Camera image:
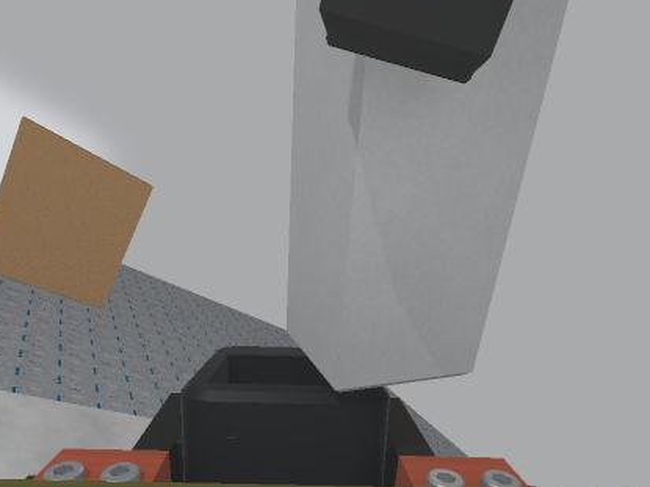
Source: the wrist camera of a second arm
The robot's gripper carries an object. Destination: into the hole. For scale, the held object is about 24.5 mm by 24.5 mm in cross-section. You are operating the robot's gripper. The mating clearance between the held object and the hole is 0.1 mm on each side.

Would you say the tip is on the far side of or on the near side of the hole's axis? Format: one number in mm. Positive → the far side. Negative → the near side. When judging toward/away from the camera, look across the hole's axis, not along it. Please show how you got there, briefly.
Tip at [369, 355], hole at [279, 367]
Gap along the axis ≈ 4.6 mm
Pushed straight in, it lands at [368, 379]
Its miss has a component of 7.2 px to the near side
Scale that way ≈ 1.25 px/mm
Offset = 7.2 / 1.25 = 5.8 mm
Answer: -5.8
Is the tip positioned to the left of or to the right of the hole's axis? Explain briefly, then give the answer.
Tip at [369, 355], hole at [279, 367]
Gap along the axis ≈ 4.6 mm
Pushed straight in, it lands at [368, 379]
Its miss has a component of 88.4 px right
Scale that way ≈ 5.17 px/mm
Offset = 88.4 / 5.17 = 17.1 mm
Answer: Right
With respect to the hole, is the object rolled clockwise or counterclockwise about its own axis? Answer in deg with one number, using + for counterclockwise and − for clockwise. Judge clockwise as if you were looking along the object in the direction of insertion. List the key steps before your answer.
Across its tip, its midline runs from [313, 361] to [421, 349]
Matched to the hole, that would run from [309, 353] to [429, 356]
So it's rolled about 18° counterclockwise
Answer: +18
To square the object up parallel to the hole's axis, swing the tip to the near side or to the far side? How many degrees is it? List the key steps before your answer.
If it were straight, the object would be seen about 79° from end-on
It's seen about 66° from end-on
Its back end leans 79 - 66 = 13° to the near side, so its tip points to the far side
Answer: 13° to the near side
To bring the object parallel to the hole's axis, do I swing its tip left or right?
Right
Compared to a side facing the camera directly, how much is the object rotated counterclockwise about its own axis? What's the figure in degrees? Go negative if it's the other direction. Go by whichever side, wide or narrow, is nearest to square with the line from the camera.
+31
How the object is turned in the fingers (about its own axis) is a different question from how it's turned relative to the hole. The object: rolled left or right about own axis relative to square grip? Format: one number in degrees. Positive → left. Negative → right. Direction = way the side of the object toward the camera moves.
-28
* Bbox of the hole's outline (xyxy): [206, 354, 350, 386]
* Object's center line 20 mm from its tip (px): [384, 242]
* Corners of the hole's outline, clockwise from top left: [227, 354], [334, 356], [350, 386], [206, 382]
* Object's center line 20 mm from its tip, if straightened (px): [377, 241]
